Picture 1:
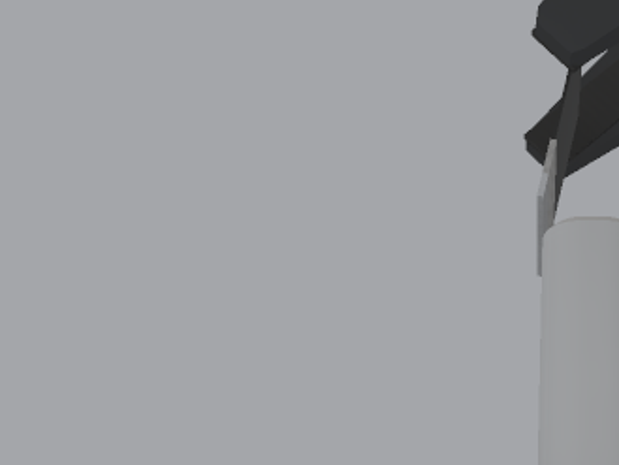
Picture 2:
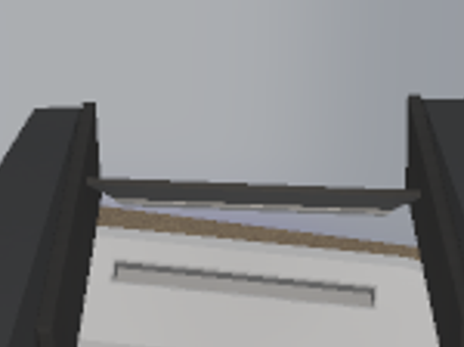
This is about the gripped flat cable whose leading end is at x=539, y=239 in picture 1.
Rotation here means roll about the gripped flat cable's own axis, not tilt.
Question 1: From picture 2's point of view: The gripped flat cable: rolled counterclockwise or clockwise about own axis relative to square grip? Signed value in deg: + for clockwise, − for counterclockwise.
3
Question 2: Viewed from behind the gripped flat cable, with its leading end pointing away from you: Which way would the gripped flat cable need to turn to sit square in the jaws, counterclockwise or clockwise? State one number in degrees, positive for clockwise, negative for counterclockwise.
-3
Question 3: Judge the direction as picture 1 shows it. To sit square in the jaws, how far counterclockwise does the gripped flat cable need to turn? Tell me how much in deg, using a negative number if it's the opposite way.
-3
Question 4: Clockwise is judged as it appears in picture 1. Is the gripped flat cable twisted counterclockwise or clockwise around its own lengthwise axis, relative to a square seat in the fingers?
counterclockwise
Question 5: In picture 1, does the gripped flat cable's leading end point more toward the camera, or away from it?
toward
